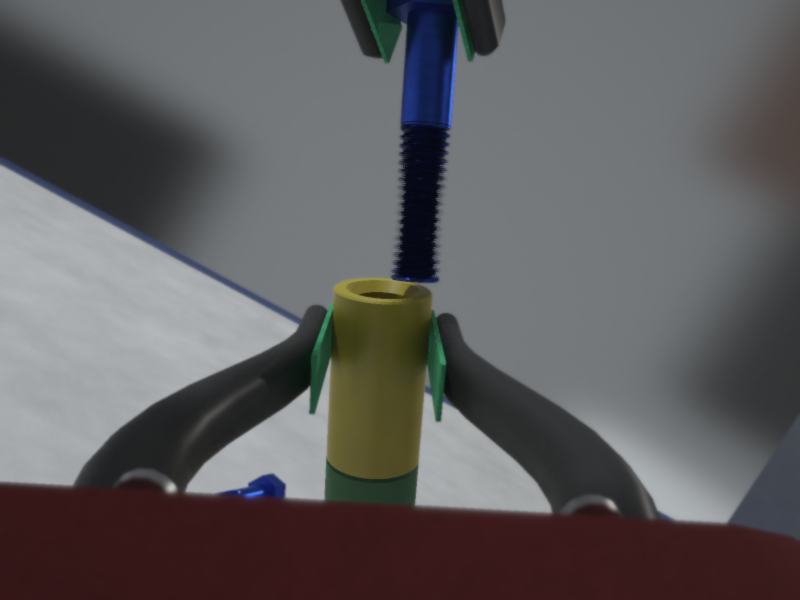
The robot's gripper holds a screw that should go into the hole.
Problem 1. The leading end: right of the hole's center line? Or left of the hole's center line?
Right
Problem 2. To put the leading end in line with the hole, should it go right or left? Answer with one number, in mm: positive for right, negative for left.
-6.0
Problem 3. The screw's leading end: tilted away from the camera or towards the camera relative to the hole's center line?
Towards
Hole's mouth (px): [383, 289]
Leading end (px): [414, 280]
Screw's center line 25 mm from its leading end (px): [423, 150]
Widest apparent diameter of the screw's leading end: 49 px
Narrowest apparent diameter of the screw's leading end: 4 px
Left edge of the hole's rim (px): [356, 287]
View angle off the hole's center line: 76°
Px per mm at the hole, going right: 5.1
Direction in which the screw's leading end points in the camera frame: [-0.07, 0.99, 0.12]
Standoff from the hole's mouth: 2.1 mm
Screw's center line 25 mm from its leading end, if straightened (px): [424, 150]
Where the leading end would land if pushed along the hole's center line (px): [414, 290]
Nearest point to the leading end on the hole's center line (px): [384, 279]
